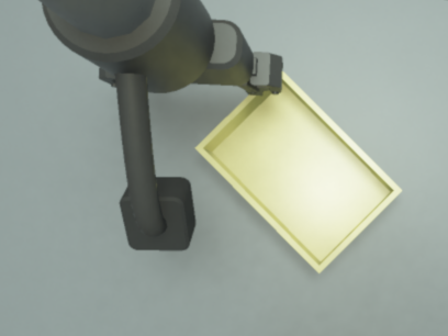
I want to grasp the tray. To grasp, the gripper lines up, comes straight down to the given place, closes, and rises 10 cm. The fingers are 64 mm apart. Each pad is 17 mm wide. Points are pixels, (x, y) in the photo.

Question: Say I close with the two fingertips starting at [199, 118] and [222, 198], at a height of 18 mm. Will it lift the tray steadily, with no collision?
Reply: No.
